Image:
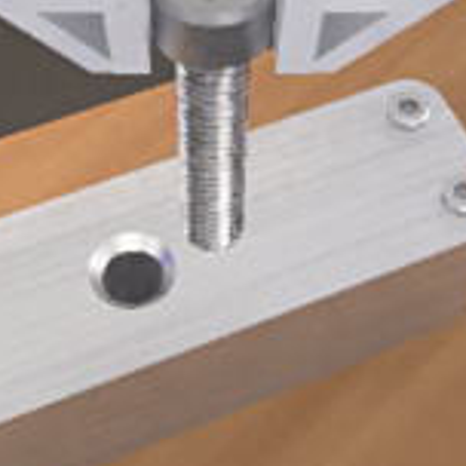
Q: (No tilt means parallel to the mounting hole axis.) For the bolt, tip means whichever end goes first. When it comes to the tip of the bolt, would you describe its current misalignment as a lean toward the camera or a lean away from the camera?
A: Toward
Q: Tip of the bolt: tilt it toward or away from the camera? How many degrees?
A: Away, 3°
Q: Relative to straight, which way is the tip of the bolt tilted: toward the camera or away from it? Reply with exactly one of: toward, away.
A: toward
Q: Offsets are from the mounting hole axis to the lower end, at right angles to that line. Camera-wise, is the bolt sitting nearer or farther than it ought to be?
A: nearer
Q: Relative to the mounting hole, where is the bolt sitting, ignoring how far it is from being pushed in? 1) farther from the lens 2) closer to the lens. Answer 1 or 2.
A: 2
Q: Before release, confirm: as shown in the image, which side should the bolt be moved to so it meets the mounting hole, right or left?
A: Left
